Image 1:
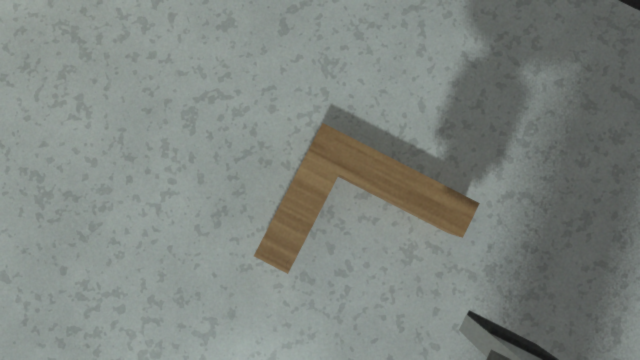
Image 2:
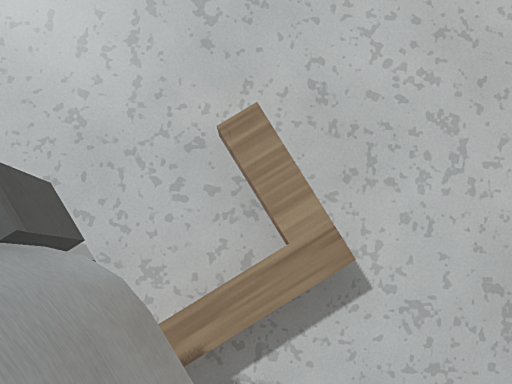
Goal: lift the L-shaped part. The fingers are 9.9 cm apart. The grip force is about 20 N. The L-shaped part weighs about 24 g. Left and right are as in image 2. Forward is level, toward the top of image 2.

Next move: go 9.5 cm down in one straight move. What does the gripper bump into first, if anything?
The table
